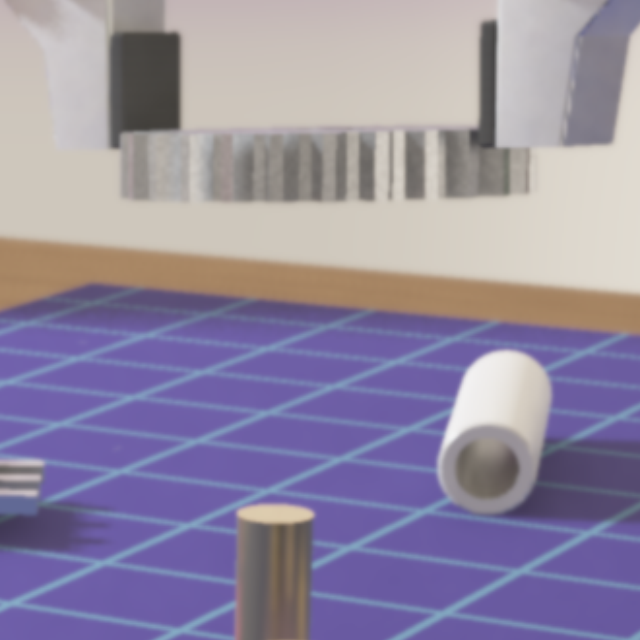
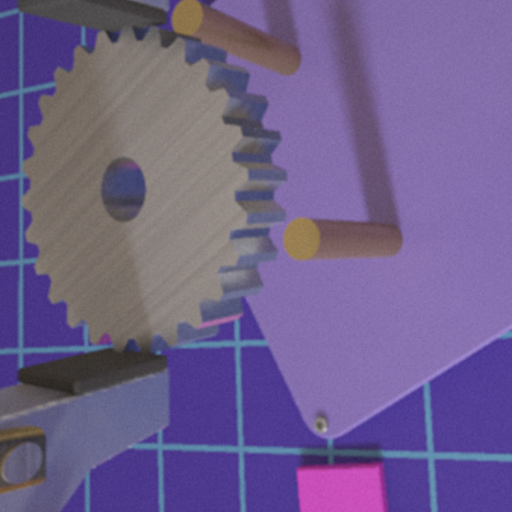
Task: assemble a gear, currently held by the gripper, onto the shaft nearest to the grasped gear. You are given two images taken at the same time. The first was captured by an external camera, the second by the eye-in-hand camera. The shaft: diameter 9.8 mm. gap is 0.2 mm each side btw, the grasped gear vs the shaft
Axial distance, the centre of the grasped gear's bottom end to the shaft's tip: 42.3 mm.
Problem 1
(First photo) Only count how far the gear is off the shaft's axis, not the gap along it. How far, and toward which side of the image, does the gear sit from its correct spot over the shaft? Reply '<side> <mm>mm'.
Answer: right 5.3mm
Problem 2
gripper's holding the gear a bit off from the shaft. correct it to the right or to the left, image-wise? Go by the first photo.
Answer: to the left
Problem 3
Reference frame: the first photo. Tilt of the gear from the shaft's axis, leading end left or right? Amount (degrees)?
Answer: right, 1°
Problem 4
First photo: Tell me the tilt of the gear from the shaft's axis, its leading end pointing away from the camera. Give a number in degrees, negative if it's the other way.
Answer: -6
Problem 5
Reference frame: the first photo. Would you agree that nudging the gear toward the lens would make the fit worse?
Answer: Yes
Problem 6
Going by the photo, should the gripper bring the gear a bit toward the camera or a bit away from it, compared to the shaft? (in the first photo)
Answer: A bit away from the camera, 6.3 mm.
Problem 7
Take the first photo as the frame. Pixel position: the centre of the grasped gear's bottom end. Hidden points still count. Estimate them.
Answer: (326, 194)
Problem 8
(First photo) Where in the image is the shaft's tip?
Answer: (275, 513)
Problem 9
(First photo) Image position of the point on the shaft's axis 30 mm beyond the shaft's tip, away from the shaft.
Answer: (281, 283)
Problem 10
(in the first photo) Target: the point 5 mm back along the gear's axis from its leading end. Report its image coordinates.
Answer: (326, 154)
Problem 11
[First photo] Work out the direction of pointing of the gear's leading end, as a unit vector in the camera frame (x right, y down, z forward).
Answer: [0.02, 0.99, 0.15]
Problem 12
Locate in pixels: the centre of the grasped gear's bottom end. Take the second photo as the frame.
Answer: (166, 189)
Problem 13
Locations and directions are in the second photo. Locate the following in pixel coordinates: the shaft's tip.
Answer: (301, 239)
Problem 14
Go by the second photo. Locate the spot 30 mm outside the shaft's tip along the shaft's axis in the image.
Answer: (205, 237)
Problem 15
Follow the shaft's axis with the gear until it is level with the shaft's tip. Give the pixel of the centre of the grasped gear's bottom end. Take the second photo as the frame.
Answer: (312, 204)
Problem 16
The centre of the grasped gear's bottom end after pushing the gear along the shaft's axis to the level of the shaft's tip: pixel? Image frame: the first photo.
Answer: (317, 526)
